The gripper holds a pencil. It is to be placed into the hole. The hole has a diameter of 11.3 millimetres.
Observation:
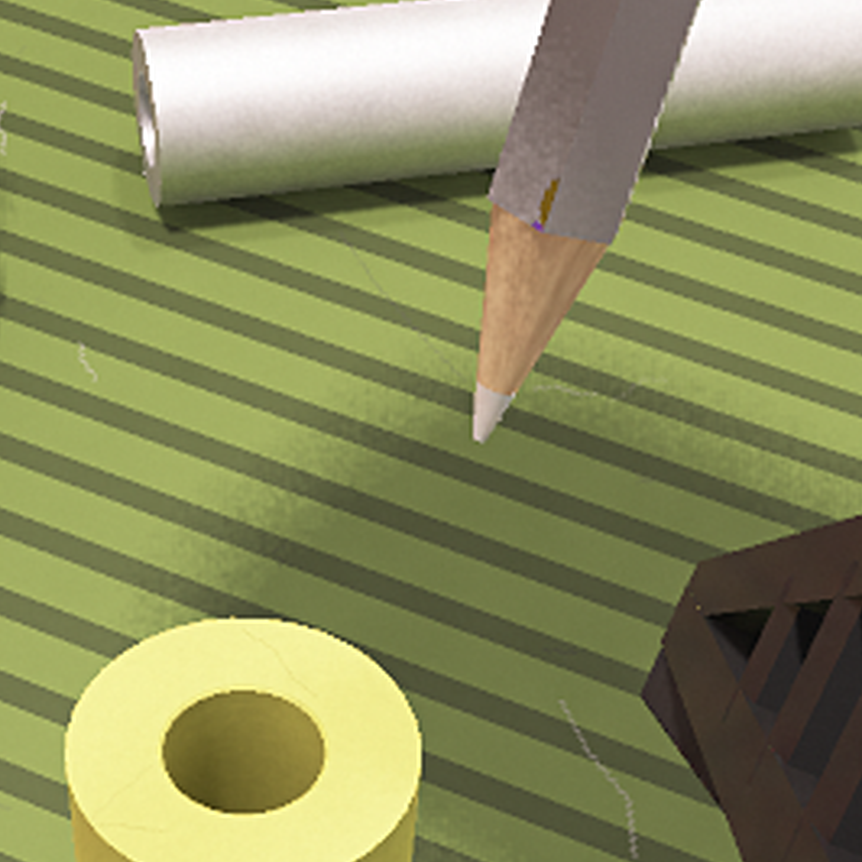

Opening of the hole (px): [243, 748]
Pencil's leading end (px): [479, 438]
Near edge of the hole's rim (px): [238, 811]
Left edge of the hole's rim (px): [162, 743]
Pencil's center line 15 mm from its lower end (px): [556, 207]
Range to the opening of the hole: 15.6 cm
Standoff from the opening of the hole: 0.0217 m
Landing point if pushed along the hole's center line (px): [452, 674]
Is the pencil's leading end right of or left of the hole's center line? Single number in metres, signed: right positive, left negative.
0.0143
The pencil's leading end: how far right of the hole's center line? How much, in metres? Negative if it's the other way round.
0.0143
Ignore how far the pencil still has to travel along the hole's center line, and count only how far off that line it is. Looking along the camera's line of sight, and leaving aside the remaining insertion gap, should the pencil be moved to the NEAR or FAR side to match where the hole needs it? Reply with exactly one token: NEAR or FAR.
NEAR
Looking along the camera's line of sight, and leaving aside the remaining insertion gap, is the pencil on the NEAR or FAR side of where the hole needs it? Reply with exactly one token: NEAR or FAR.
FAR
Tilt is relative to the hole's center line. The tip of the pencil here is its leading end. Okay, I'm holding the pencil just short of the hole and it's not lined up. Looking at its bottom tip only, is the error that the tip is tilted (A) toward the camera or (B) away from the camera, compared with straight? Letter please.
A
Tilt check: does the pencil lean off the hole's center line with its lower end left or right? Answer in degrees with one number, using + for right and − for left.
-13
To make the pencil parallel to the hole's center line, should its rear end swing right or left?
Left
